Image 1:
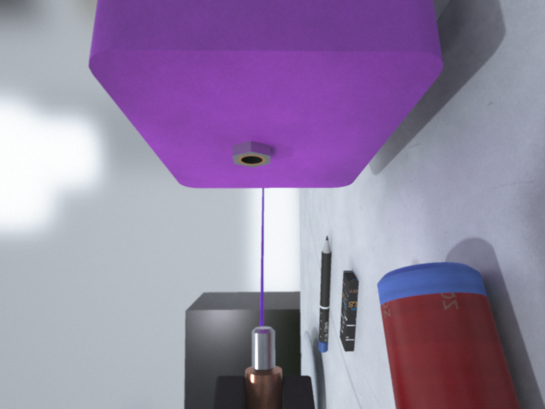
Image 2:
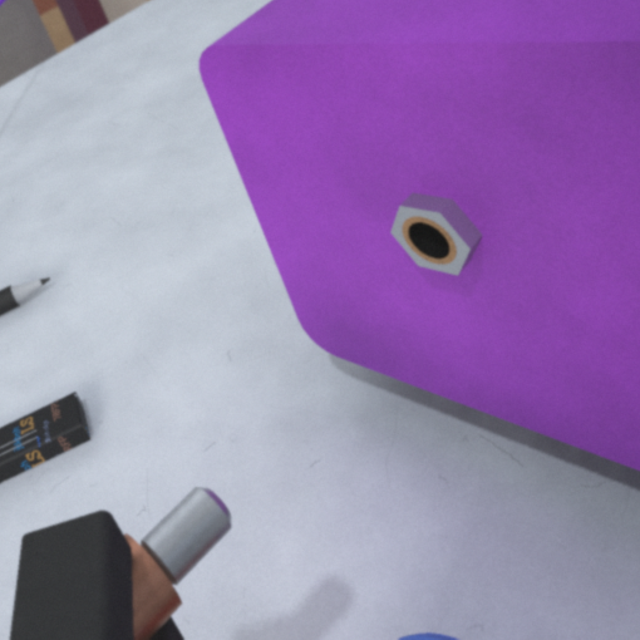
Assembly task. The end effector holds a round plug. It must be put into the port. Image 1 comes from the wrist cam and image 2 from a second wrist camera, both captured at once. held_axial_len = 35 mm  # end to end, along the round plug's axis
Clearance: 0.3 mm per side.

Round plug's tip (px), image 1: (263, 327)
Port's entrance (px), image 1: (251, 160)
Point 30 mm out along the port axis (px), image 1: (251, 234)
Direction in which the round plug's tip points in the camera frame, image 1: [-0.01, -0.98, 0.18]
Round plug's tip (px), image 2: (218, 502)
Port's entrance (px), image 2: (428, 240)
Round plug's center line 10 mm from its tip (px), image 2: (172, 548)
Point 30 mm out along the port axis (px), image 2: (336, 342)
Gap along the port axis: 0.0636 m
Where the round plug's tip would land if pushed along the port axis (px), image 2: (434, 258)
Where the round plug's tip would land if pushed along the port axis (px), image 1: (262, 160)
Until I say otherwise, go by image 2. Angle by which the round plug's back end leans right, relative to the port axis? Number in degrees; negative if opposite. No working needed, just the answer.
-3
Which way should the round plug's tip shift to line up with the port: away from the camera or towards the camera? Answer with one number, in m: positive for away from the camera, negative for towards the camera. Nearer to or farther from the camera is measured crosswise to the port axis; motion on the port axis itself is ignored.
-0.0033
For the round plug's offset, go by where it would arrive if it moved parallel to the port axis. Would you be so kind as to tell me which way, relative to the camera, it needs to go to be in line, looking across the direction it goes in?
Toward the camera
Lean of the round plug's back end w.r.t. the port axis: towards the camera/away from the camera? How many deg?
3 degrees away
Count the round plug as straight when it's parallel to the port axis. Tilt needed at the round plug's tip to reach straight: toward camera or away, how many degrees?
Away, 3°
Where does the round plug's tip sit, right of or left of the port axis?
Right
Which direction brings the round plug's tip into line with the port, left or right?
Left
